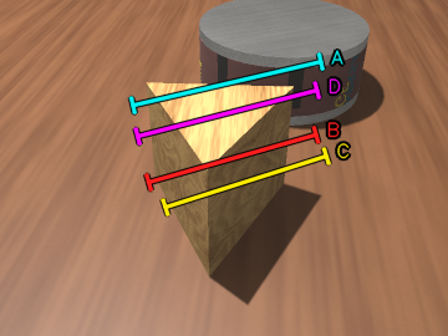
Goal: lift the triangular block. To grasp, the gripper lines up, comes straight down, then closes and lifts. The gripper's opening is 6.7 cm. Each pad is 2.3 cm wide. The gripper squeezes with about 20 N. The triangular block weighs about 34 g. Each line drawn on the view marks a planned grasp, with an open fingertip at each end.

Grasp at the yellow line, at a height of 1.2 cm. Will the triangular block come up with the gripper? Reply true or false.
true
